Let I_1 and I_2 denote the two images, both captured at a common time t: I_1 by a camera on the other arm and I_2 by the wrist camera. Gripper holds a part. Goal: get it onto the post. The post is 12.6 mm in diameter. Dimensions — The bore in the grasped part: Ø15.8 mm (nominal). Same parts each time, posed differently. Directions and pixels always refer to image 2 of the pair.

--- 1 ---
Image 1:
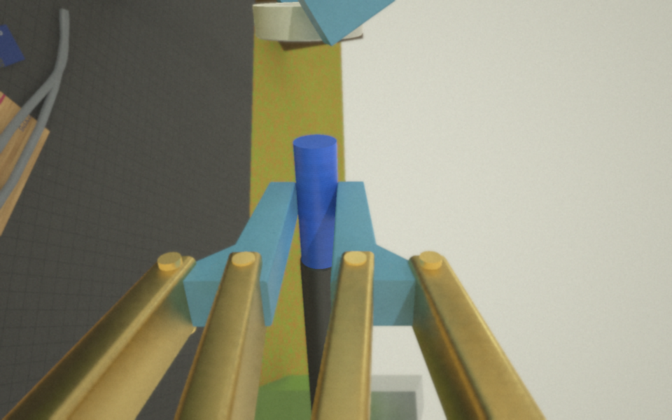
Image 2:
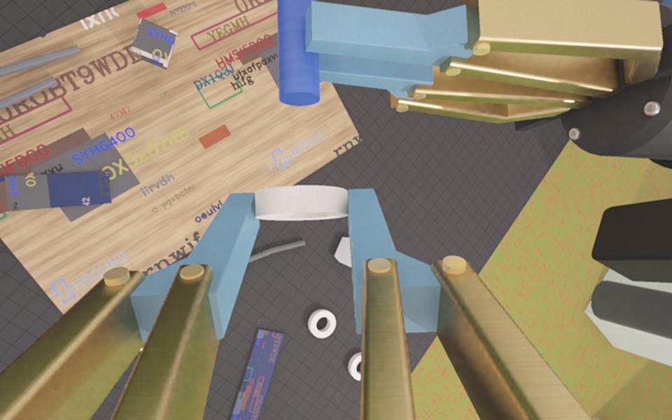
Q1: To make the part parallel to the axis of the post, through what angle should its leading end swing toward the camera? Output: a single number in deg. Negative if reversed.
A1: 0.0
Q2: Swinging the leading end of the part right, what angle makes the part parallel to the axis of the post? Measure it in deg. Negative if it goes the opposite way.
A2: 0.0

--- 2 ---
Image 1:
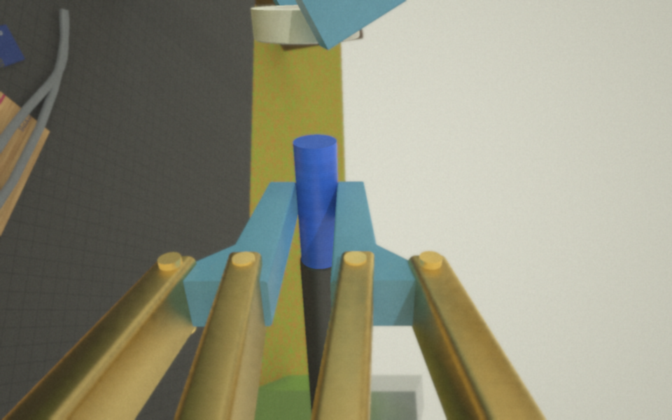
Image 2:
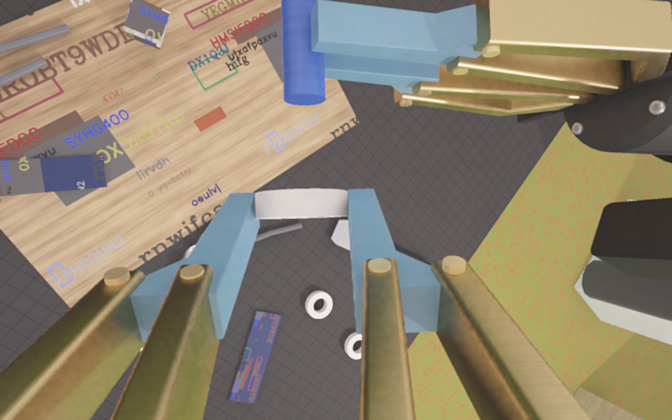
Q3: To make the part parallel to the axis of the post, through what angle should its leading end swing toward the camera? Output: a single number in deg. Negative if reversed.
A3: 0.0
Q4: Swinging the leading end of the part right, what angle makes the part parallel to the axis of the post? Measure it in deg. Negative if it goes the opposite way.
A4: 0.0

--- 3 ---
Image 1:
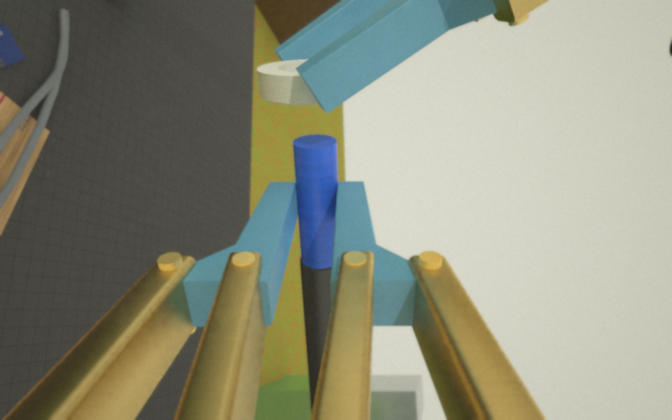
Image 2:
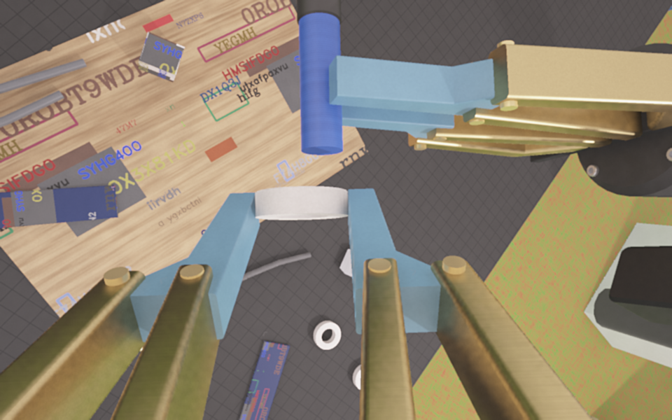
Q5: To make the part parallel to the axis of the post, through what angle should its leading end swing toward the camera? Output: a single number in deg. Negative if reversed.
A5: 0.0
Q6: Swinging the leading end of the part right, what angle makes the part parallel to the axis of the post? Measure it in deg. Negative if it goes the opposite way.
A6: 0.0

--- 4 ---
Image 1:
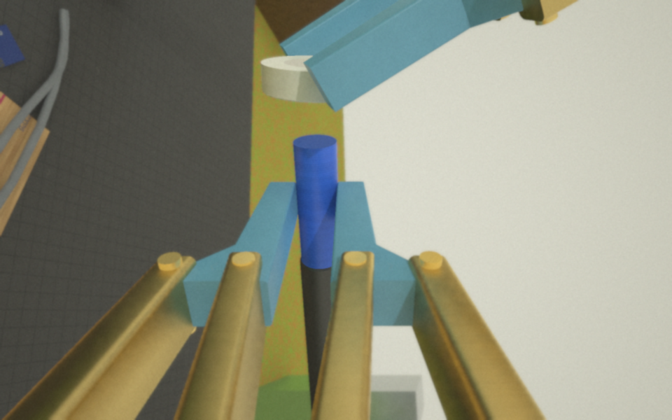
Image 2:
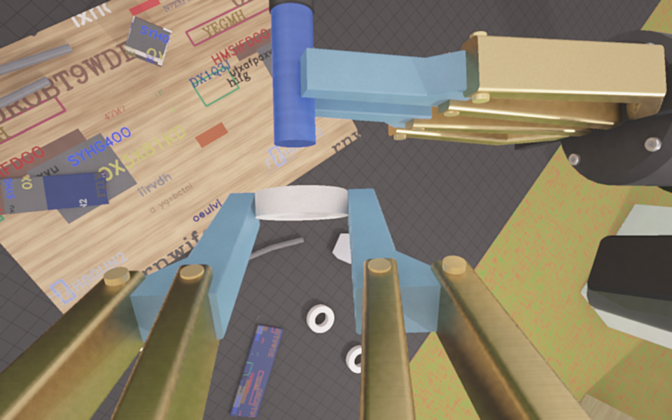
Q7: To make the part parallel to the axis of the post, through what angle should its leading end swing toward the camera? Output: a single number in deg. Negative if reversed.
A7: 3.1
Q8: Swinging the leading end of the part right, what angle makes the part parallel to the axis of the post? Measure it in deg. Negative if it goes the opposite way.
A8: -0.2

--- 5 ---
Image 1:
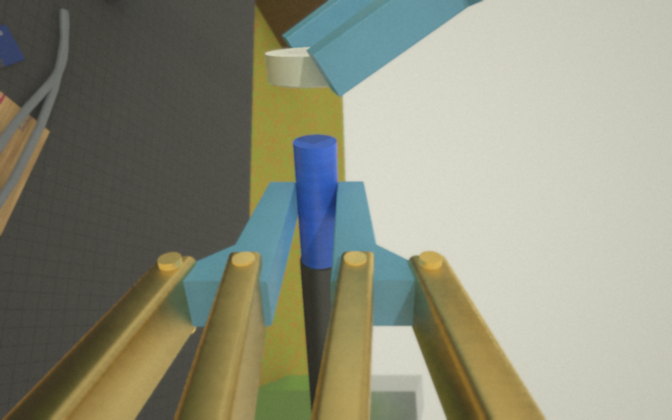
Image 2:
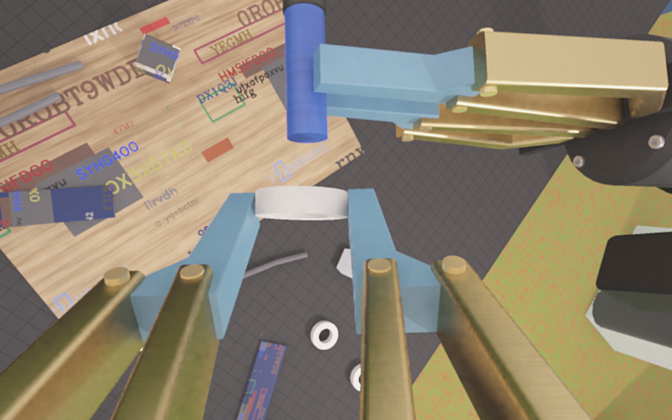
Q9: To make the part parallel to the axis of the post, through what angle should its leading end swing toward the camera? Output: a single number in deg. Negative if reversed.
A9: -0.6
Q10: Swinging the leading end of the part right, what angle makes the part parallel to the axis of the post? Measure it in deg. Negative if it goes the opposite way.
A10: -2.5
